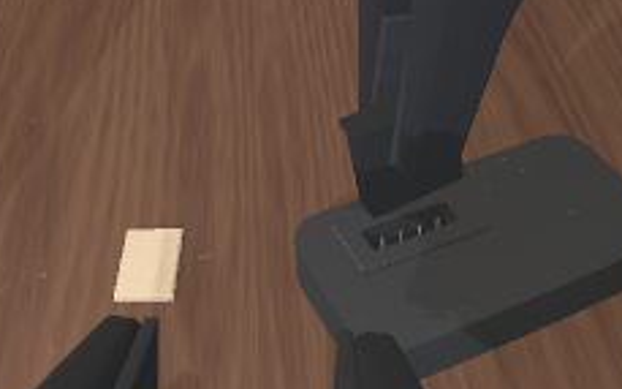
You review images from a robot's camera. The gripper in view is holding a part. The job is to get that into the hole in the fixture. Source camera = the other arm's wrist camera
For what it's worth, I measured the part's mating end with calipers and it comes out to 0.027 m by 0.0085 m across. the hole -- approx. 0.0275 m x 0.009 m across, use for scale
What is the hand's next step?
Swing the part's top 7° to the right and 3° further from the camera, pivoting on its bottom. Shift the part 10.7 mm further from the camera. Then guide it straight in.
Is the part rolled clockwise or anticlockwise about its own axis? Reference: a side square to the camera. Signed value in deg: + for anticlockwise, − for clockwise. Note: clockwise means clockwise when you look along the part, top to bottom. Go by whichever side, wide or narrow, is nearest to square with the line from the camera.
22
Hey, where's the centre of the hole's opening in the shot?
(410, 225)
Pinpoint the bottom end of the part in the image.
(412, 189)
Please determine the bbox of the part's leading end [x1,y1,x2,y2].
[359, 160, 465, 220]
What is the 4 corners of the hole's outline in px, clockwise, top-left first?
(359, 231), (444, 201), (460, 219), (373, 250)
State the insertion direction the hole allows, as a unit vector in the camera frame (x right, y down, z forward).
[0.02, 0.81, 0.58]
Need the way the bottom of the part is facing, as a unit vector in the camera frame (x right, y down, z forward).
[0.16, 0.78, 0.61]
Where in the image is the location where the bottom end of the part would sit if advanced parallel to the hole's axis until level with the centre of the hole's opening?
(411, 251)
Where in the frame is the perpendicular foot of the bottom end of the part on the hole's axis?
(411, 163)
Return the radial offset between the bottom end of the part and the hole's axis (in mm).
10.7 mm
